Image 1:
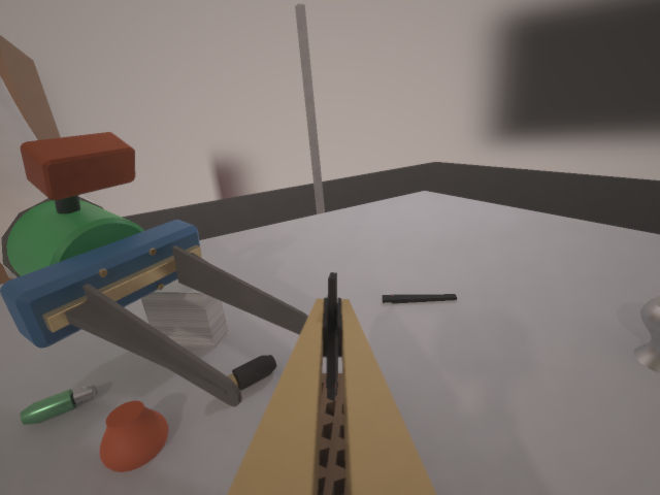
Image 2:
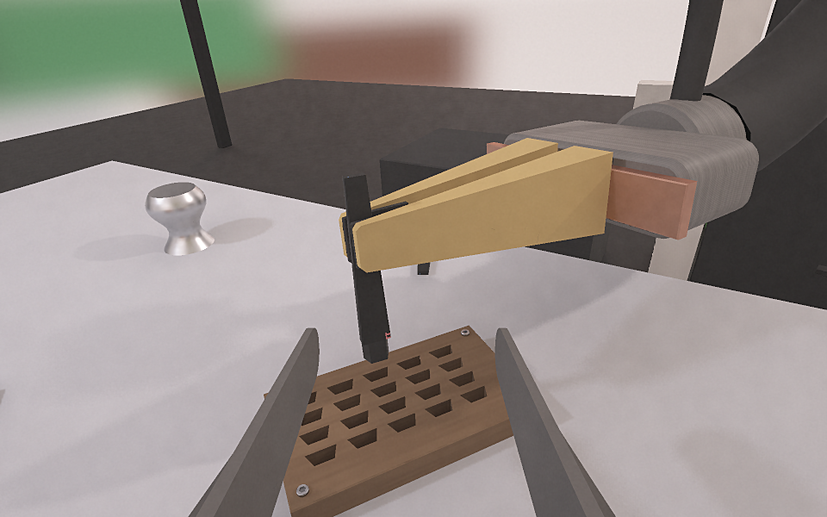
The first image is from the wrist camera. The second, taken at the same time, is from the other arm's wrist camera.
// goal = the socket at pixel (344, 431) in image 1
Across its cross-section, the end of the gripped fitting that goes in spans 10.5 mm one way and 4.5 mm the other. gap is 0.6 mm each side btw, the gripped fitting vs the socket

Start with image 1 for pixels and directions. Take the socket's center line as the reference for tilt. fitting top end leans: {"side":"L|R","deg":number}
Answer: {"side":"R","deg":5}
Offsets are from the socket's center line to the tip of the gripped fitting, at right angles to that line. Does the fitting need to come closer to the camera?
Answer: Yes.
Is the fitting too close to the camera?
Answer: No.
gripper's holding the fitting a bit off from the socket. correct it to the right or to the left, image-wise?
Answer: to the right
